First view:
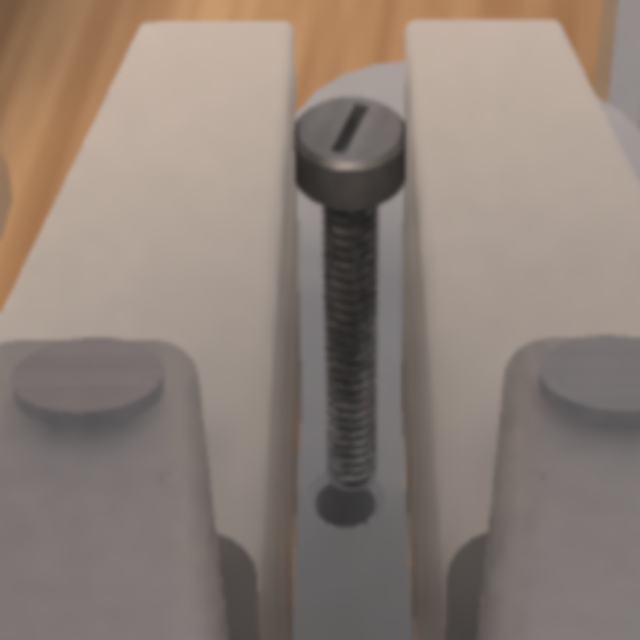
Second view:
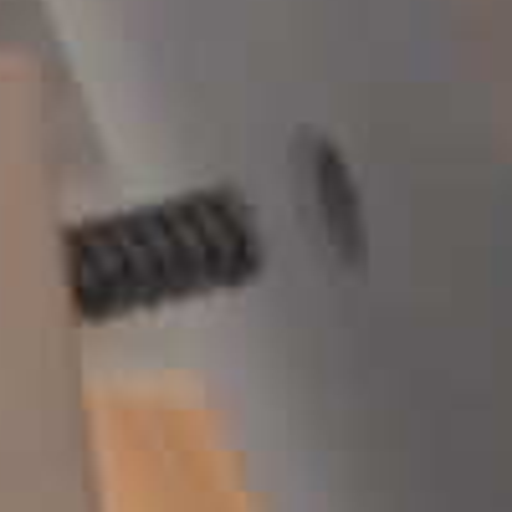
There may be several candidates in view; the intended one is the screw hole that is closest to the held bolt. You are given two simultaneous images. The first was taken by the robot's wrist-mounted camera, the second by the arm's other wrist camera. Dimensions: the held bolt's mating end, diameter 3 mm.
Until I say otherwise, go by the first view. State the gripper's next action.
It's lined up and straight, so slide it straight in.
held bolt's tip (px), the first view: [351, 474]
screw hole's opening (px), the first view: [345, 497]
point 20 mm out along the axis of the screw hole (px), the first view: [343, 252]
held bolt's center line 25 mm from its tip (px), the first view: [350, 144]
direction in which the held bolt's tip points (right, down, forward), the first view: [0.01, 0.72, 0.69]
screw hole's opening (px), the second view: [326, 207]
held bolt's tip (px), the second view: [243, 232]
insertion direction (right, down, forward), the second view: [0.96, -0.22, 0.18]
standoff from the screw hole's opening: 3 mm
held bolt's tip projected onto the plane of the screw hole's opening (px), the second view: [335, 209]
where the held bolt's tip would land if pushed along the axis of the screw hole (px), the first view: [351, 503]
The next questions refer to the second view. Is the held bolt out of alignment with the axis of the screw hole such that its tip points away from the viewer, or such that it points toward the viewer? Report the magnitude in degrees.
0 deg
